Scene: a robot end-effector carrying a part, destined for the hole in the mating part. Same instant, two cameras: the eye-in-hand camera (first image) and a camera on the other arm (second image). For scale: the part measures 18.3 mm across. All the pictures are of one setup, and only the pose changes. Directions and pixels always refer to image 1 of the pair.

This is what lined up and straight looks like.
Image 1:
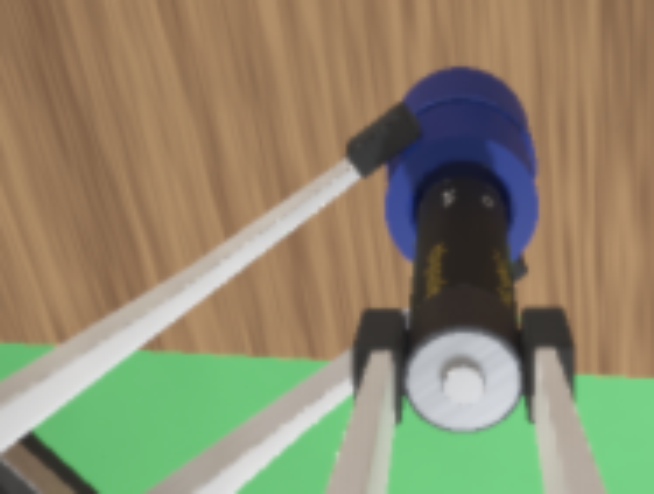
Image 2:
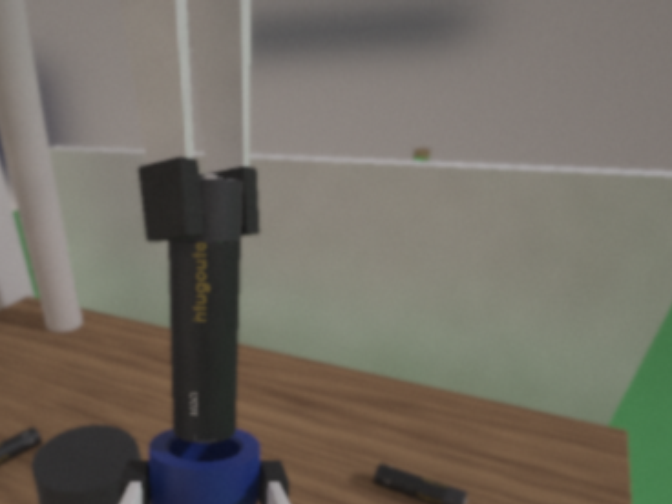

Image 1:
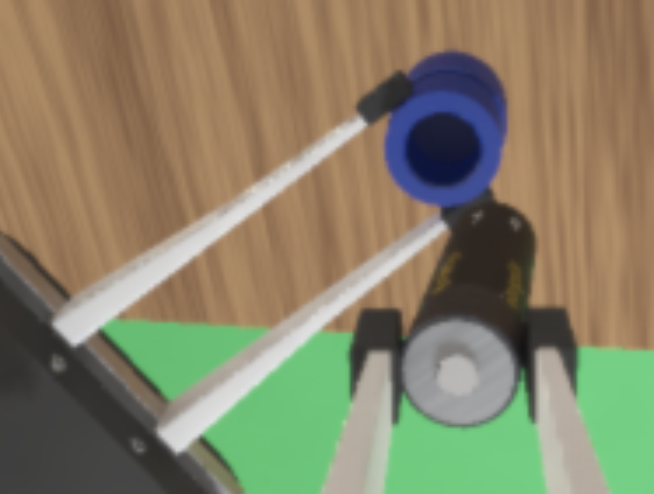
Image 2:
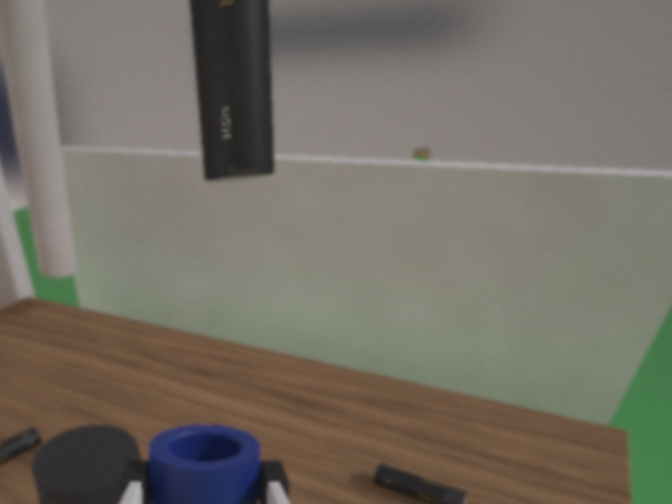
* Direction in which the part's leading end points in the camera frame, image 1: [0.10, -0.30, 0.95]

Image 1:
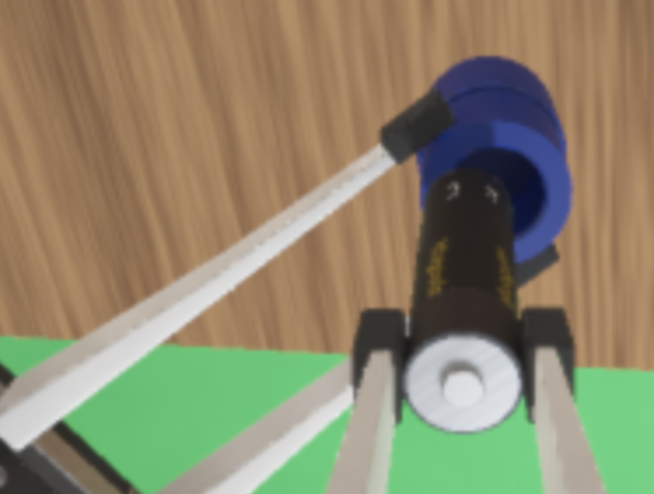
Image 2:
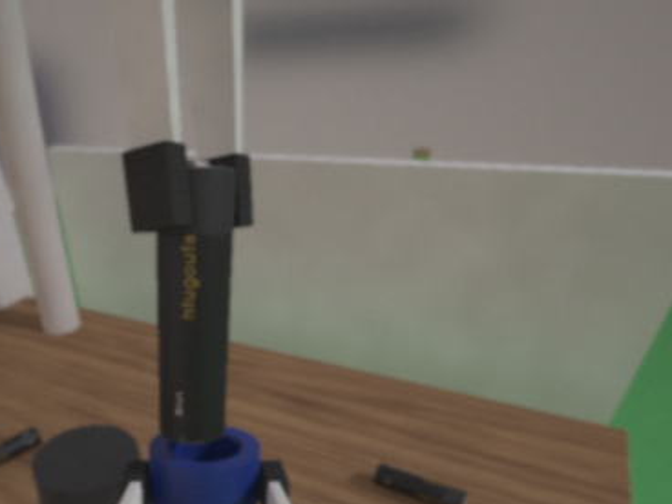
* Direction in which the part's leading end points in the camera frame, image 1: [0.00, -0.44, 0.90]
